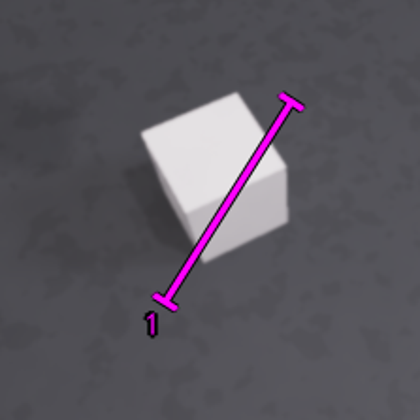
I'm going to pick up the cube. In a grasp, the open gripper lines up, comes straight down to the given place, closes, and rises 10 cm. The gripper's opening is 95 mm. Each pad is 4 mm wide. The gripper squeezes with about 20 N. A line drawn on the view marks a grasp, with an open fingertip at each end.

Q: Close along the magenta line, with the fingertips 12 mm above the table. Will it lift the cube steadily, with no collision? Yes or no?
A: Yes
